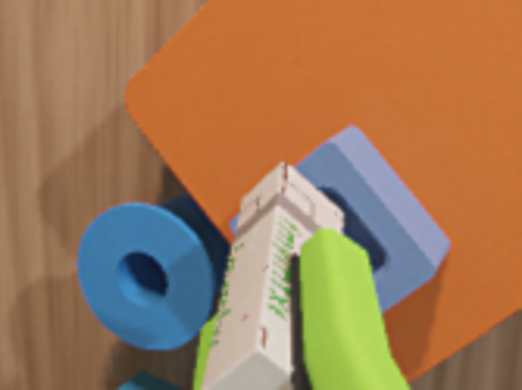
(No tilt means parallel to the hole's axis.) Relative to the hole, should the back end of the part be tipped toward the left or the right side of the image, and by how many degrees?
Toward the left side, 17 degrees
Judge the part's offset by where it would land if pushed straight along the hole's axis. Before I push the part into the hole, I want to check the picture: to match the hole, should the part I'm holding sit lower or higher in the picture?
lower
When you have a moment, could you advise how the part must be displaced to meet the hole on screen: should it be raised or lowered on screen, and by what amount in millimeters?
Lowered, 14.7 mm
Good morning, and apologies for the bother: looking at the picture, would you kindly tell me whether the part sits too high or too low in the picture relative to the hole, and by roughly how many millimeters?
Too high, by 14.7 mm
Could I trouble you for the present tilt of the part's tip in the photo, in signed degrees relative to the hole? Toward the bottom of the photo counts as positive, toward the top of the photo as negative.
-10°
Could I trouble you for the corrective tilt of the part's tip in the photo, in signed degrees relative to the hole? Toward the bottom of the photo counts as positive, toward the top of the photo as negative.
+10°
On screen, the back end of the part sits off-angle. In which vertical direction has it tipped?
Down
